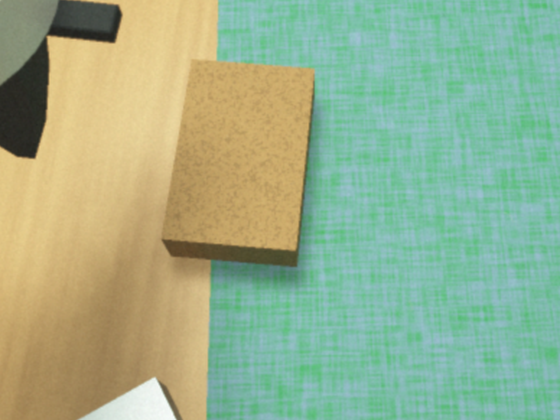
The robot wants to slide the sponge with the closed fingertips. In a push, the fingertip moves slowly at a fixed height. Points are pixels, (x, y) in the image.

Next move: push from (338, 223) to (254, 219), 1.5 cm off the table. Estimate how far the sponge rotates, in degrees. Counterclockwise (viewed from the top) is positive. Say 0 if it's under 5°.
-22
